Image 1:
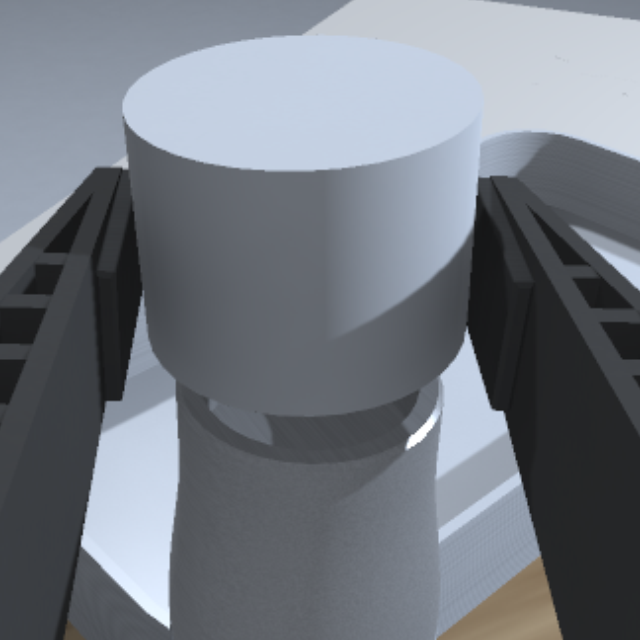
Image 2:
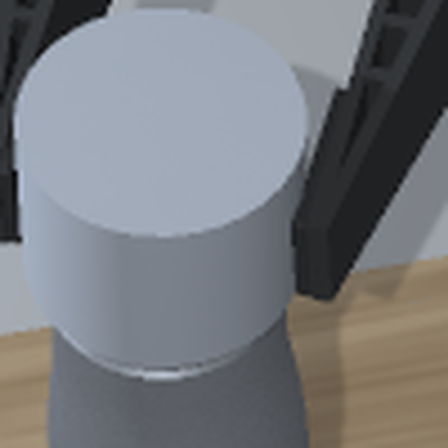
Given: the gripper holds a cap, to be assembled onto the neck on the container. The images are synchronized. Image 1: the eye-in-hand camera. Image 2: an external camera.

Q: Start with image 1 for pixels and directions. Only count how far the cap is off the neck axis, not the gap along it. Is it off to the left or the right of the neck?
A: left

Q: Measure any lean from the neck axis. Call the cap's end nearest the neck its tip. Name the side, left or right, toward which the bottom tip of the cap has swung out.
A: right

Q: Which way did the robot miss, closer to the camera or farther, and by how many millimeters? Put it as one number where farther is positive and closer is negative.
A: +1.6 mm

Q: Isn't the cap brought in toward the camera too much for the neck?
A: No
